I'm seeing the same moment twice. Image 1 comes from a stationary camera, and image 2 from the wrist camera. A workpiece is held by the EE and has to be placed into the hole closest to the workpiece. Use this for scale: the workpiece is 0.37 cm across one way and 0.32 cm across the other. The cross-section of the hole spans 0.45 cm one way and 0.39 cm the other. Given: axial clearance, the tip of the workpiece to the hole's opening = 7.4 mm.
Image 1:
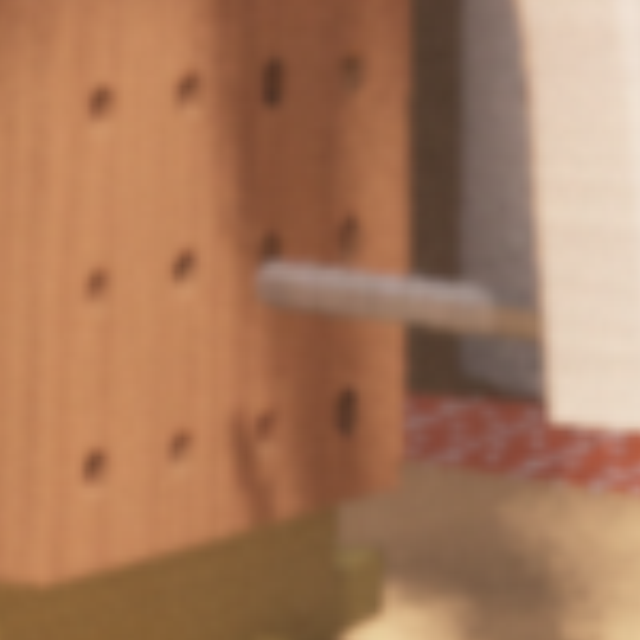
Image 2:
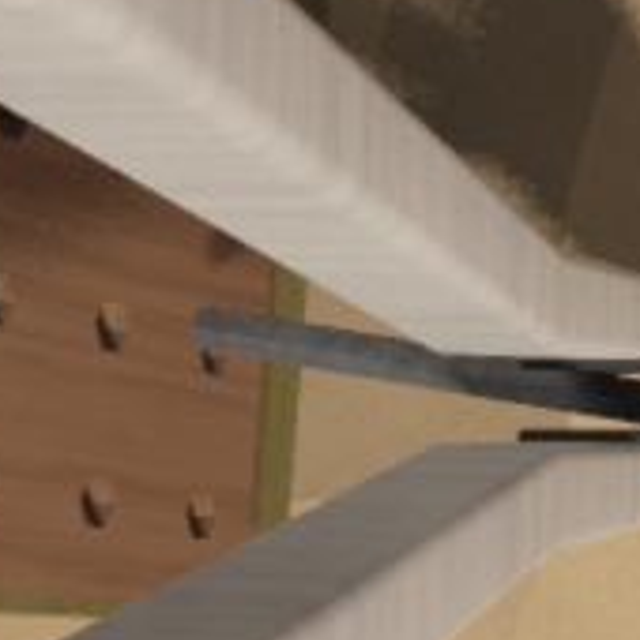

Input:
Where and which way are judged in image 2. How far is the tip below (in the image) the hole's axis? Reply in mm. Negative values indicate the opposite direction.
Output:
0
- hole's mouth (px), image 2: [112, 326]
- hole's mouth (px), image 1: [186, 274]
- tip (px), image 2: [201, 327]

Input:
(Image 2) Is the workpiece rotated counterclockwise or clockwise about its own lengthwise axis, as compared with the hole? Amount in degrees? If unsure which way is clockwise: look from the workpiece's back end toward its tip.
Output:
Hard to tell from this view: probably between 14 degrees clockwise and 17 degrees counterclockwise. I'd look again from closer, or from another side.
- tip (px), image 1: [267, 284]

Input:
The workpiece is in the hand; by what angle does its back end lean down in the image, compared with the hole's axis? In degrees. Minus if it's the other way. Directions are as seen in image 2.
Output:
8

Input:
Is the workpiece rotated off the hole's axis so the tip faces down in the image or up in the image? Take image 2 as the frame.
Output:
up
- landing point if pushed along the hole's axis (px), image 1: [186, 277]
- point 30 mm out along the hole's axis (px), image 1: [523, 305]
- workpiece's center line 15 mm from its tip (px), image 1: [421, 303]
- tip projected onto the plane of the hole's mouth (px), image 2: [114, 326]
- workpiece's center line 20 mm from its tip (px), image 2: [440, 367]
